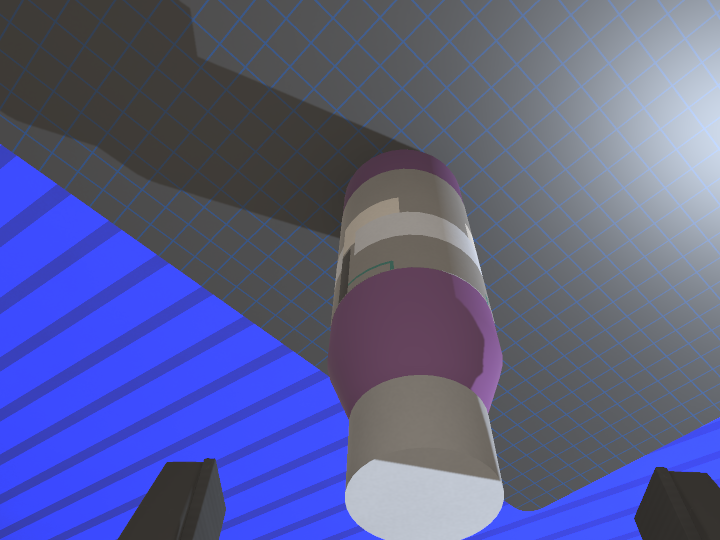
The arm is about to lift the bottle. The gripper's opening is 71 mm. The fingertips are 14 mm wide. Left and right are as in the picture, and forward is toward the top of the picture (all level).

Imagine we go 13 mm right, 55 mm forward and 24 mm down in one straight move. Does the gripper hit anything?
No
